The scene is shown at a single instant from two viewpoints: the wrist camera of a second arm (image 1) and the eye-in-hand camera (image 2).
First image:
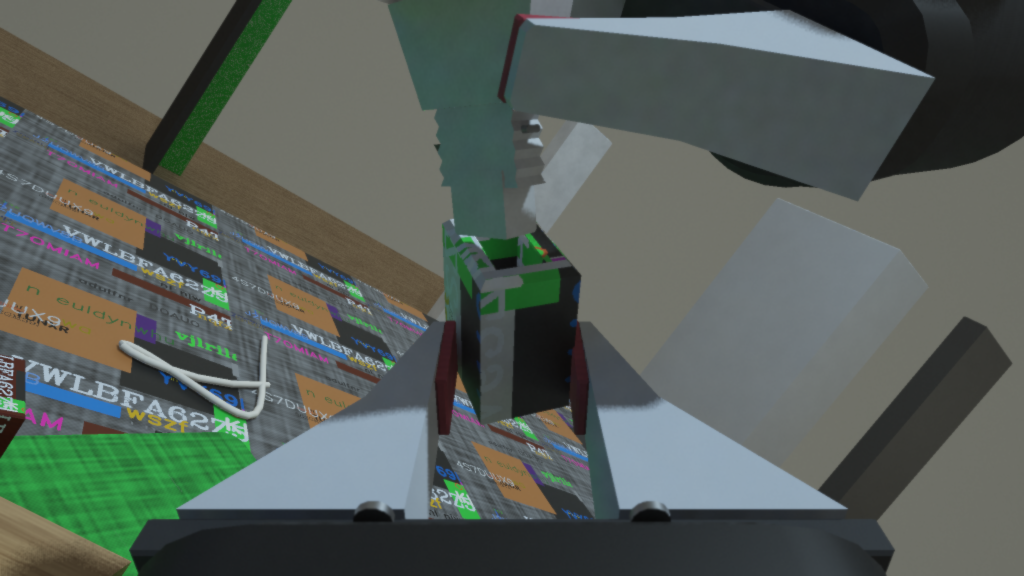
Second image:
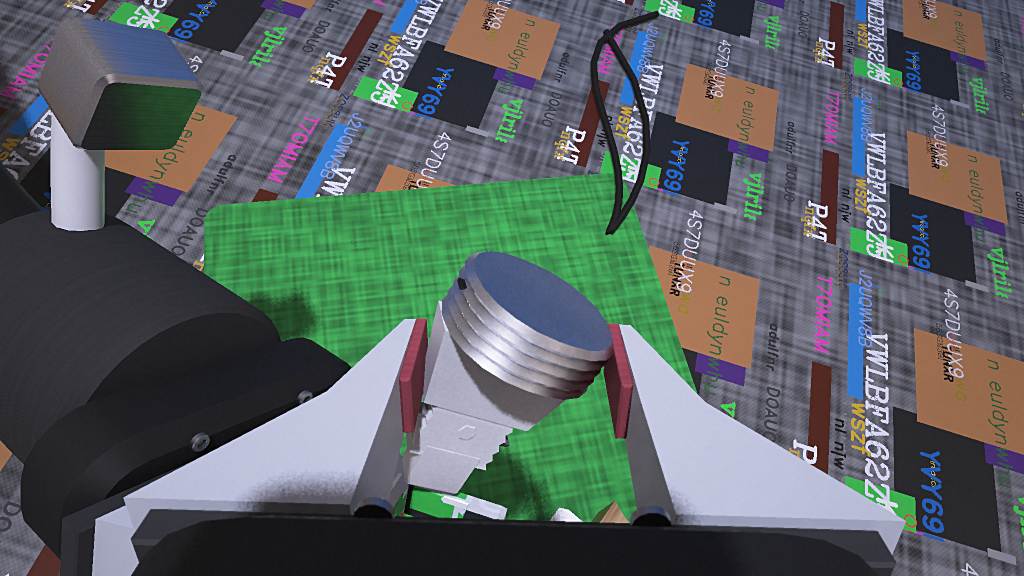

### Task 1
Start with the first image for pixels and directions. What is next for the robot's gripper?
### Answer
Tilt the grasped object's tail end 5.5° right and 17.2° closer to the camera, pivoting on its tip. Roll it 28.1° clockwise, as seen from its tail end. Move the grasped object 2 mm right and 4 mm farther from the camera. Then push it straight in.

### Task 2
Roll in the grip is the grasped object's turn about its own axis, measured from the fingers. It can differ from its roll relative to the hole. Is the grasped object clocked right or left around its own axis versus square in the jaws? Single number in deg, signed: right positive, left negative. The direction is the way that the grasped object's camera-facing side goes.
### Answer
15.4
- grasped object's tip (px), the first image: [495, 233]
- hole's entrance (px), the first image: [508, 247]
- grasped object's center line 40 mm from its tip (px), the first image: [476, 2]
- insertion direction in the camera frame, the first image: [-0.02, 0.85, 0.53]
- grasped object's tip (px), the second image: [428, 475]
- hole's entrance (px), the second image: [431, 506]
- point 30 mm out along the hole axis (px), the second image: [454, 395]
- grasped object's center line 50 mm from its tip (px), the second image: [535, 311]
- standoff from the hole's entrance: 5 mm
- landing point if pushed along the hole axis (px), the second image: [425, 493]
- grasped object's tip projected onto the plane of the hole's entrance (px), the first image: [495, 257]

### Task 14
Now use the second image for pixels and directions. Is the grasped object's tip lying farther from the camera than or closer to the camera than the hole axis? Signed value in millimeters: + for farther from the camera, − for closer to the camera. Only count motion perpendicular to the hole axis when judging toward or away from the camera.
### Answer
4

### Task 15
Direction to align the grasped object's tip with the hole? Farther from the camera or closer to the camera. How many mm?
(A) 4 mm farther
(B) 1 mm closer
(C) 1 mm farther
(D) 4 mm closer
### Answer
D

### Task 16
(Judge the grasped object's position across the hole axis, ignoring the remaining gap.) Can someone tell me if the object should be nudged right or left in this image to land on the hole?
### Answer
It should be nudged right.
